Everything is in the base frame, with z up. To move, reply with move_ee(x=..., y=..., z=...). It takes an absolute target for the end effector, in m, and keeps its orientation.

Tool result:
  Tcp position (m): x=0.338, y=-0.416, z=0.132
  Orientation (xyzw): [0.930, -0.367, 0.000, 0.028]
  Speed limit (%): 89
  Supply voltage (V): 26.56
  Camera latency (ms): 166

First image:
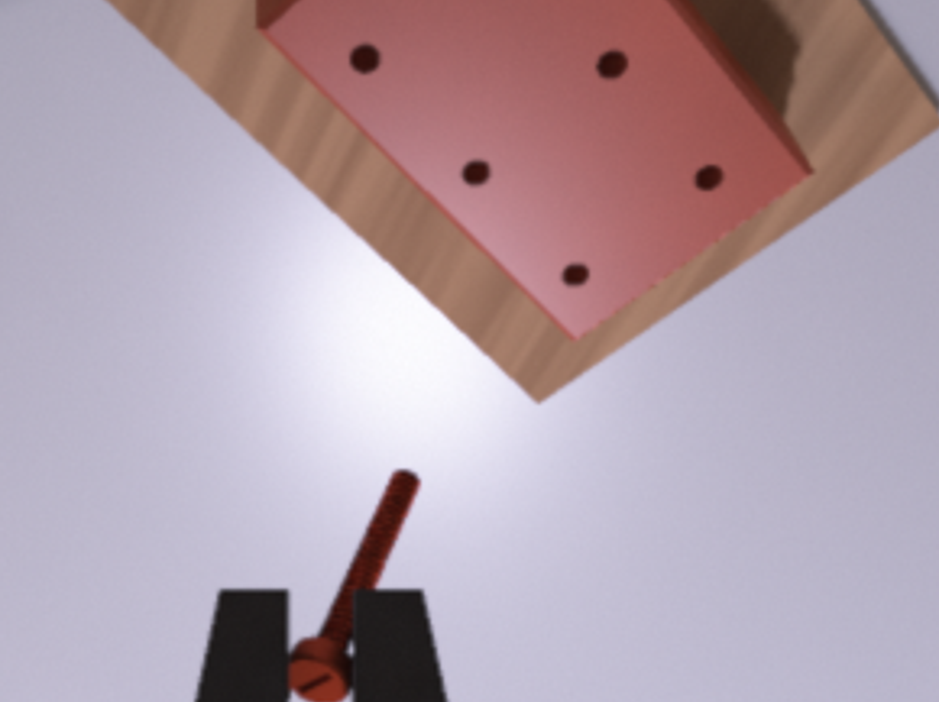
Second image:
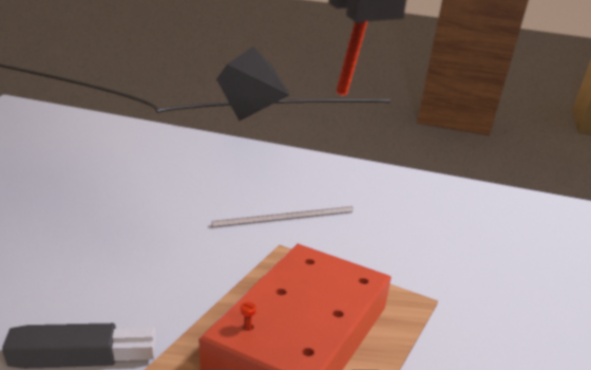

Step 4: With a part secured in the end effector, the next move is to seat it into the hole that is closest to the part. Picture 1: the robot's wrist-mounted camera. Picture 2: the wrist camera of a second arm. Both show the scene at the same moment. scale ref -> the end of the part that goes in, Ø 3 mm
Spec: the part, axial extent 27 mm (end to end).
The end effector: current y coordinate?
-0.416 m
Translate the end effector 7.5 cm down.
move_ee(x=0.338, y=-0.416, z=0.057)
